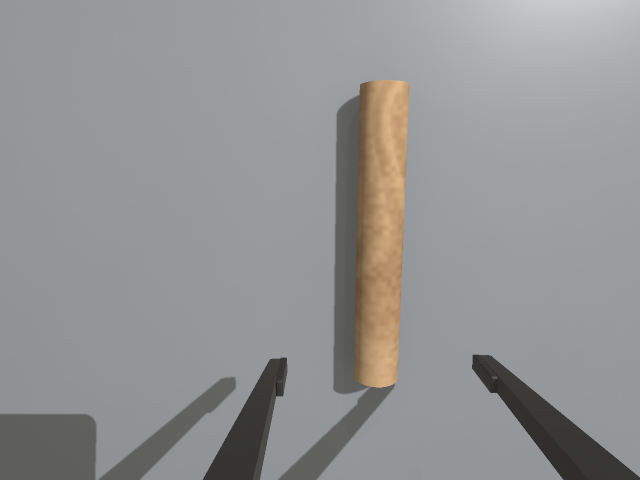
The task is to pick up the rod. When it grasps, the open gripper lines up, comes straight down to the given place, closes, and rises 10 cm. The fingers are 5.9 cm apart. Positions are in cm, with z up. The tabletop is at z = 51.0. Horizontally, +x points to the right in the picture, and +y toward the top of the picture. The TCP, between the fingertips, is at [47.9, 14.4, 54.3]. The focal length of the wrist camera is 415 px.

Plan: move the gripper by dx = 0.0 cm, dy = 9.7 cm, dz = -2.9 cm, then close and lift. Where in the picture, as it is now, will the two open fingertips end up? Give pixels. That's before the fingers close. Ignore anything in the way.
[290, 65] and [458, 61]

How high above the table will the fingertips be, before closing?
0.4 cm

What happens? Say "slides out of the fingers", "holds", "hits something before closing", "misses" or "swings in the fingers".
misses

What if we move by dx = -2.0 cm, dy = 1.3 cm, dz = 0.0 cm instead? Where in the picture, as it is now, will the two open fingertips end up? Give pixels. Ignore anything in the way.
[222, 326] and [409, 323]

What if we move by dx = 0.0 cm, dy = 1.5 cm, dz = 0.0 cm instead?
[285, 319] and [473, 316]
